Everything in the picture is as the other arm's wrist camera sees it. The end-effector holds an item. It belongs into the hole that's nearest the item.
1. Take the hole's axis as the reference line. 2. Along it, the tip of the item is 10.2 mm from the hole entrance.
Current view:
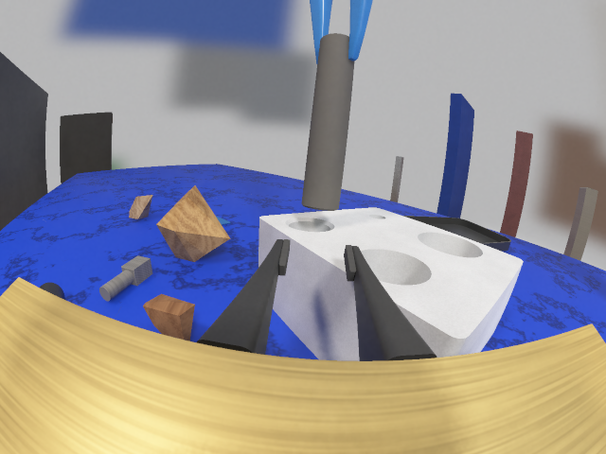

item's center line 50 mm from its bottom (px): (329,125)
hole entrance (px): (310,224)

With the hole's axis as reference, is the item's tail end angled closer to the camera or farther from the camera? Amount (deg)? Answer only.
farther, 5°

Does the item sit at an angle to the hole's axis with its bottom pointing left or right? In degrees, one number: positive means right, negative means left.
-1
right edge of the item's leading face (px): (336,209)
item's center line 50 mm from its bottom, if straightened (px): (327,124)
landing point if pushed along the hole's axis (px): (318,223)

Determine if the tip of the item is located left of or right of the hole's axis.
right
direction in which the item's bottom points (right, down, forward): [-0.11, 0.97, 0.21]
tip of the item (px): (319,207)
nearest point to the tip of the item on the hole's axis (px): (311,207)
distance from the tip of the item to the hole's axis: 5.5 mm
